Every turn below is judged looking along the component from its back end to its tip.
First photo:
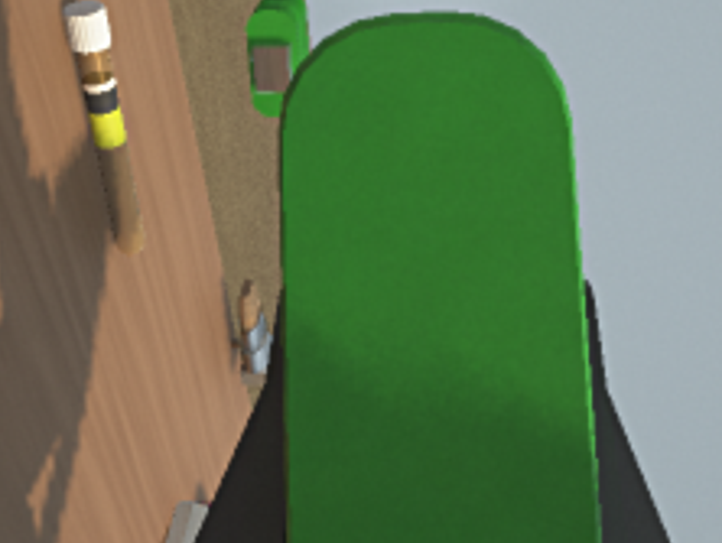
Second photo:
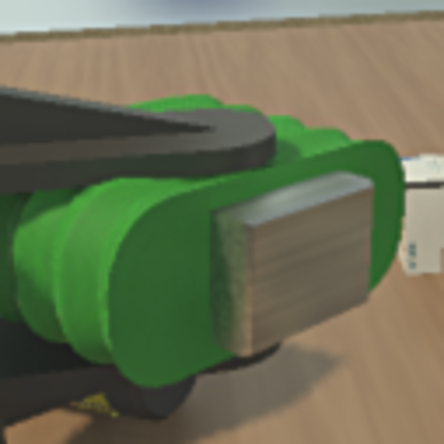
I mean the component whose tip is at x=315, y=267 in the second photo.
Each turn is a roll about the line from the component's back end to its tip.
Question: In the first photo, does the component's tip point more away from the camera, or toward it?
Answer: away
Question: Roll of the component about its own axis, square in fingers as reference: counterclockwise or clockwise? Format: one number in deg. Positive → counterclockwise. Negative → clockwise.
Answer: 3
